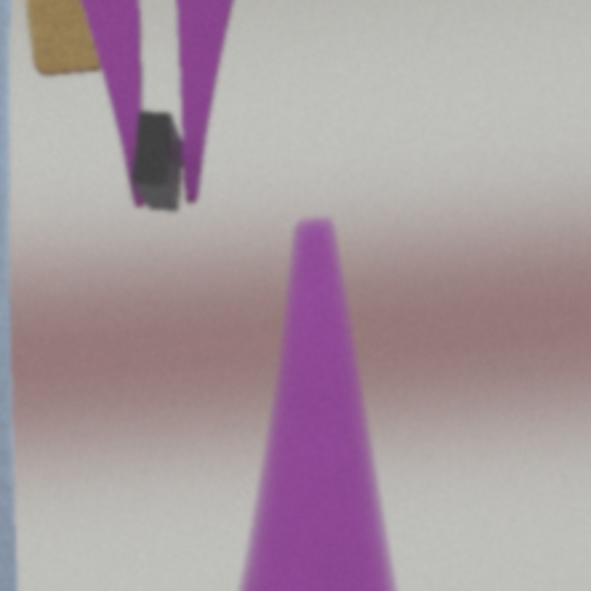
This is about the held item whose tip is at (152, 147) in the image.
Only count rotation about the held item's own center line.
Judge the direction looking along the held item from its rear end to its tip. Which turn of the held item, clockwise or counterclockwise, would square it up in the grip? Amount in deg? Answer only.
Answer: clockwise, 9°
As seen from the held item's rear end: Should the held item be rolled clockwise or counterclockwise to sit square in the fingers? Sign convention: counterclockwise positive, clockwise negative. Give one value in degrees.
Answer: -9
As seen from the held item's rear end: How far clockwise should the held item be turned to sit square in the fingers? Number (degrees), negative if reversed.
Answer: 9
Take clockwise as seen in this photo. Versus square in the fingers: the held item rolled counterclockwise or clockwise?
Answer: clockwise
